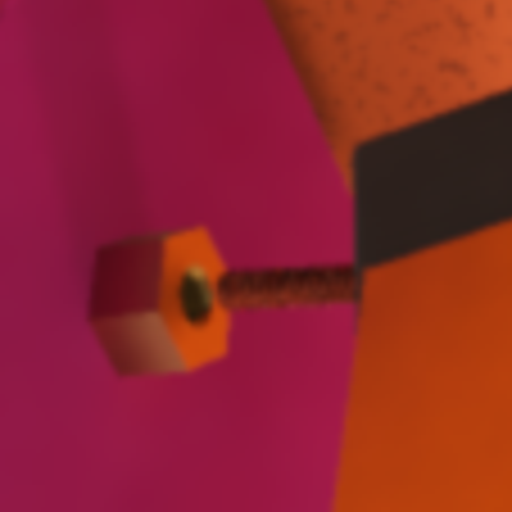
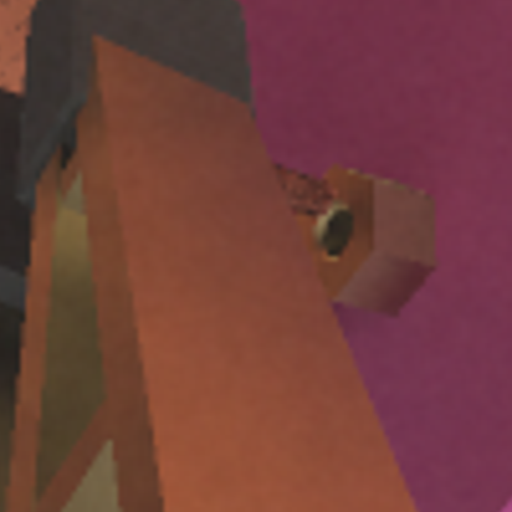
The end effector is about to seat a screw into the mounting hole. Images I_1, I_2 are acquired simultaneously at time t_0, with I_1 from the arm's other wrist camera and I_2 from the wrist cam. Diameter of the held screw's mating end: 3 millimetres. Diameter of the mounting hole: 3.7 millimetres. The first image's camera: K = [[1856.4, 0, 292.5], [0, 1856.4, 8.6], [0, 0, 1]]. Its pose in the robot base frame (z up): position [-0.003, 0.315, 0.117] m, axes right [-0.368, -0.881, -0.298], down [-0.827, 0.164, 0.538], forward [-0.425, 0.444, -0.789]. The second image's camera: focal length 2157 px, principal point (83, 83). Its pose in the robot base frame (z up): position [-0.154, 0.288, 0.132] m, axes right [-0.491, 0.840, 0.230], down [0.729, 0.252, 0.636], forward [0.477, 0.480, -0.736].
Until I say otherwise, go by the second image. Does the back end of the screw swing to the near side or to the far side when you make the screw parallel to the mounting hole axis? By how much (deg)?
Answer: Far side, 2°
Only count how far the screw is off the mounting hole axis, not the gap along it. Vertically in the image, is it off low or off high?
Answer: High
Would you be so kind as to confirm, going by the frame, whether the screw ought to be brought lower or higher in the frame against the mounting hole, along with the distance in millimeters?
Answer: Lower, 2.1 mm
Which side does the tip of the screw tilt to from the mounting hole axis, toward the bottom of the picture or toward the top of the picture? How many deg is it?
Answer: Unclear from this view: probably between 11° up and 18° down. A closer look or another angle would help.
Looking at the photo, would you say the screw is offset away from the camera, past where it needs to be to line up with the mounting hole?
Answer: Yes
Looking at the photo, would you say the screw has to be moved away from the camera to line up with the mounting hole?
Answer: No
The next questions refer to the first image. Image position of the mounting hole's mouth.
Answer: (196, 297)
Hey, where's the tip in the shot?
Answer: (224, 290)
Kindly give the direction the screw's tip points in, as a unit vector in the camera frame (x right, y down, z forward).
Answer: [-0.89, 0.12, 0.43]
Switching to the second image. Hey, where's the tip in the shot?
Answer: (322, 199)
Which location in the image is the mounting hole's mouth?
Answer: (333, 231)
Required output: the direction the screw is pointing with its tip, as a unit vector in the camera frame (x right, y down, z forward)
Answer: [0.81, 0.28, 0.51]
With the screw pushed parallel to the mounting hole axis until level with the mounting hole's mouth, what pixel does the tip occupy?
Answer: (333, 202)
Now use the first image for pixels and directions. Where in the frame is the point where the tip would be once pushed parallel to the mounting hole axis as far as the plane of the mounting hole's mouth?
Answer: (211, 292)
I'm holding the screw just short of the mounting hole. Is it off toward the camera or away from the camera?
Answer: It's off away from the camera.
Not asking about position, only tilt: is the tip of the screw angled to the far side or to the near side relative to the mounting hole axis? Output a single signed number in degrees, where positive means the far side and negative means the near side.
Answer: -1
